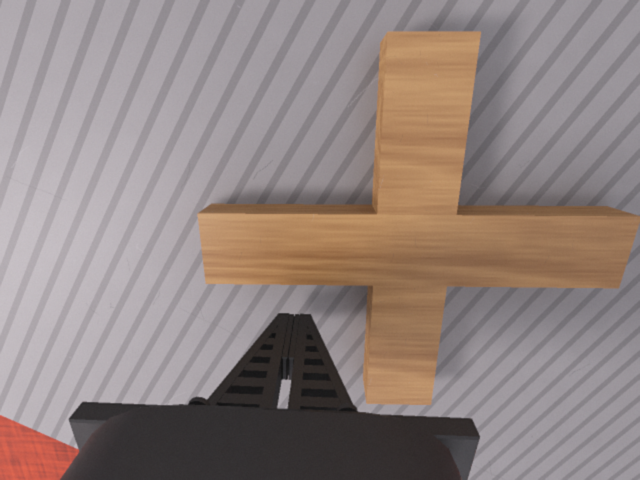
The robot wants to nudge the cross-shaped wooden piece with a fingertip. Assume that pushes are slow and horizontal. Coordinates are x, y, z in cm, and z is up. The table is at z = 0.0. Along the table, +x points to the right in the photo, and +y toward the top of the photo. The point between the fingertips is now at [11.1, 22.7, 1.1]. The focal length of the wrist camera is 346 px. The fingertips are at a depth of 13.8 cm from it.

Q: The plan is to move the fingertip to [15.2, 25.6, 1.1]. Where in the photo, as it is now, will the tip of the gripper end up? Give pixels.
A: [403, 254]

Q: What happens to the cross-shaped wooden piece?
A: It slides along with almost no turn.
